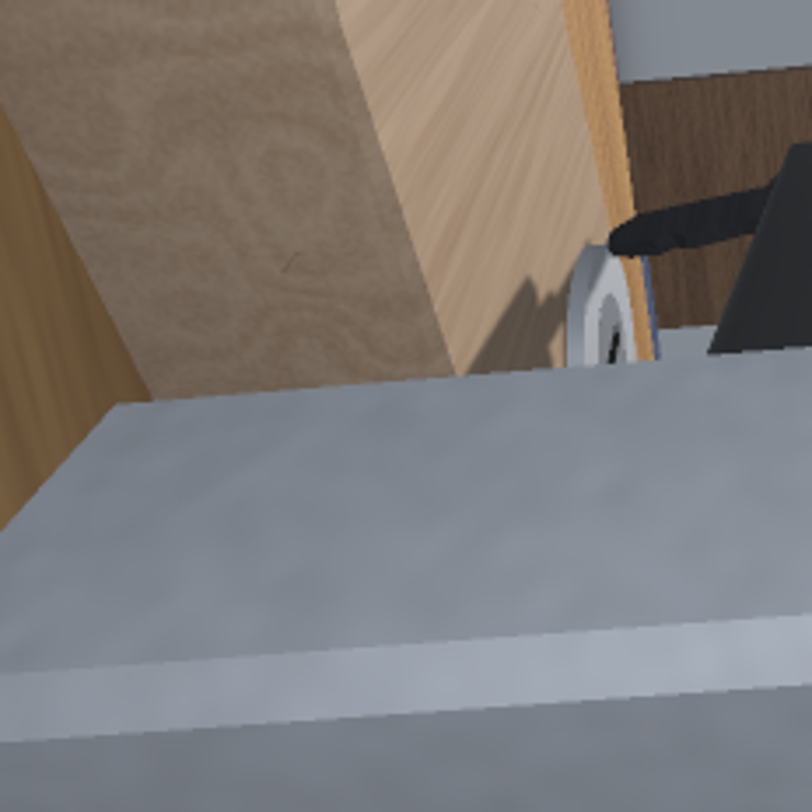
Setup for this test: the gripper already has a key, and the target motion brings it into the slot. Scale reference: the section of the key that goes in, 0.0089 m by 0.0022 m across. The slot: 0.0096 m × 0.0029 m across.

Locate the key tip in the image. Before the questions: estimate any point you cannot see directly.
(610, 244)
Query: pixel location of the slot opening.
(612, 354)
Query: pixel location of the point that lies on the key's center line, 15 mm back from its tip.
(725, 219)
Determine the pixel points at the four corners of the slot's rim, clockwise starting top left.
(615, 319), (619, 337), (608, 392), (604, 373)
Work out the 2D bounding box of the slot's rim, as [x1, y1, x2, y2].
[604, 319, 619, 392]
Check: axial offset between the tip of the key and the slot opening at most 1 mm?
Yes
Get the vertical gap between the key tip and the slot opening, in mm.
0.3 mm
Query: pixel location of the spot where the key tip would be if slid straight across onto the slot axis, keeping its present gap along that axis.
(615, 354)
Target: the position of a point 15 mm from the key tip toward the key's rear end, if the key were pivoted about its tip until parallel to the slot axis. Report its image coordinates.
(729, 234)
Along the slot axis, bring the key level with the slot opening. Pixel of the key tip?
(608, 244)
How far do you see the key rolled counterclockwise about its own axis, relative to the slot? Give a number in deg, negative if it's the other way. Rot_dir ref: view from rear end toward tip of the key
-5
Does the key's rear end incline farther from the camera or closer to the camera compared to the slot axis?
Closer
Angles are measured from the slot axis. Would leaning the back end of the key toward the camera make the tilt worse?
Yes
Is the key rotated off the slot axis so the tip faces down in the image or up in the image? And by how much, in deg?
Down, 7 degrees
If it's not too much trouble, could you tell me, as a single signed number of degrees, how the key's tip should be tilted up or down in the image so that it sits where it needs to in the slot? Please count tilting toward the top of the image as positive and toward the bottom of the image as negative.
+7°
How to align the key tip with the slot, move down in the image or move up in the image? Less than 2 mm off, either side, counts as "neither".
Down
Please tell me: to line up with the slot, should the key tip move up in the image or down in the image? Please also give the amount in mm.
Down, 13.4 mm
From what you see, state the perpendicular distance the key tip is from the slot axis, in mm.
13.4 mm
